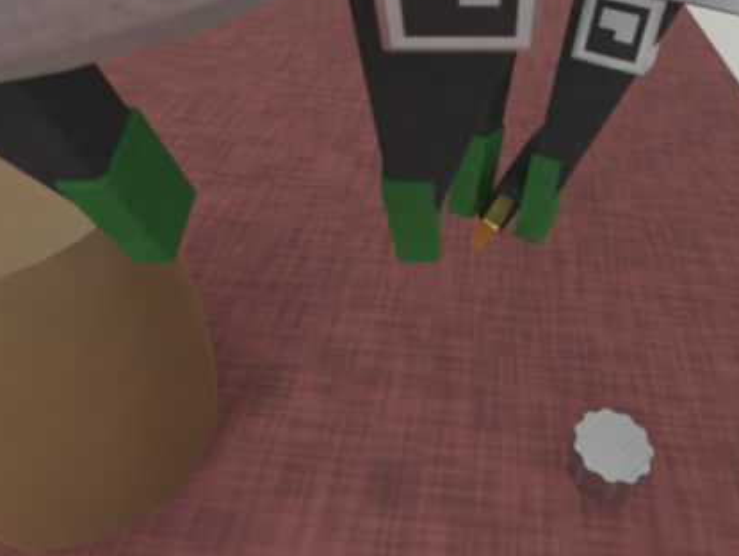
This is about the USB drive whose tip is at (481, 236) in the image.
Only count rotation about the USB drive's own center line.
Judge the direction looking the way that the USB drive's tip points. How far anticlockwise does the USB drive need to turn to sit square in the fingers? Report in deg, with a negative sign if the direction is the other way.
-21
